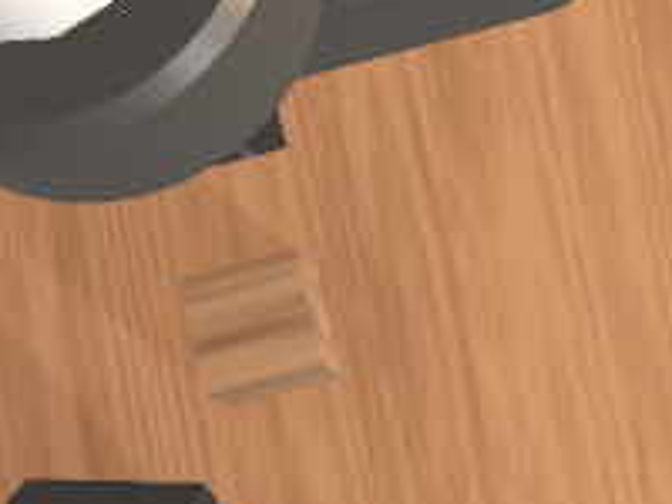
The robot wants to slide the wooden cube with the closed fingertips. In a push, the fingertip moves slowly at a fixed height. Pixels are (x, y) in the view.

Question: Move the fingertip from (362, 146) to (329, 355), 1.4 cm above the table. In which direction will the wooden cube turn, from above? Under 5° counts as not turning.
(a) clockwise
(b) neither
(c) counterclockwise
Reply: a
